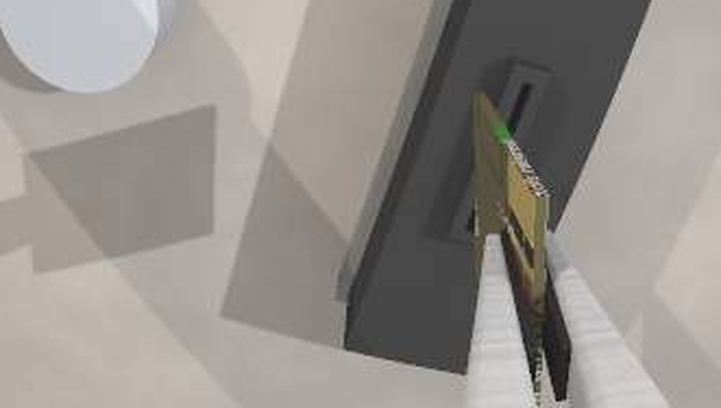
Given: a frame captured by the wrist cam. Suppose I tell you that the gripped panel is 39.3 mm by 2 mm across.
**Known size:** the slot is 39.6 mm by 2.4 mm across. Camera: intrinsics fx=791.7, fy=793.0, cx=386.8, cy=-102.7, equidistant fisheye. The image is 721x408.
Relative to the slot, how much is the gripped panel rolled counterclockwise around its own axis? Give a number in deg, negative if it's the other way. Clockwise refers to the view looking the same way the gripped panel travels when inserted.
19
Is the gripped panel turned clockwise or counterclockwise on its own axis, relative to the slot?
Counterclockwise
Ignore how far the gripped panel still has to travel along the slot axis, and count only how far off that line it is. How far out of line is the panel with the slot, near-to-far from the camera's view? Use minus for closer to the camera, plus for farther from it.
-6 mm
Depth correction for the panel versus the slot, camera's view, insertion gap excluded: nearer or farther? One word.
farther
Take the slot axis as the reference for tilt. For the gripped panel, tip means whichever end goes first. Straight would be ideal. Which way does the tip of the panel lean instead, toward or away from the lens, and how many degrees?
Away from the lens, 7°
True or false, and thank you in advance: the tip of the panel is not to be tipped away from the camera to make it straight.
True
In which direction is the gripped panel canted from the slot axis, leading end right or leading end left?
Left
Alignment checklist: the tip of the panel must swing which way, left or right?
right
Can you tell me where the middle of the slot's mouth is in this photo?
(497, 161)
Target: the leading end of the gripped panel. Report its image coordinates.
(479, 184)
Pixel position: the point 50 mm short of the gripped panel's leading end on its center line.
(533, 311)
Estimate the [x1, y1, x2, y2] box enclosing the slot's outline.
[463, 82, 533, 233]
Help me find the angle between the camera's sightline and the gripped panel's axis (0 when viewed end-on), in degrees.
24 degrees
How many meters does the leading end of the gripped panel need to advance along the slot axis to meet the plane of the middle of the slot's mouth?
0.018 m
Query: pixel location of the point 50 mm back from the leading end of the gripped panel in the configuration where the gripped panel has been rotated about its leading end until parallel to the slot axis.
(512, 347)
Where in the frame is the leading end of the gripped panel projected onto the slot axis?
(508, 202)
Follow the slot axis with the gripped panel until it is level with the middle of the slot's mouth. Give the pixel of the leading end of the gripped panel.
(471, 144)
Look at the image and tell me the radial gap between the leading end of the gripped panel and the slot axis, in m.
0.008 m
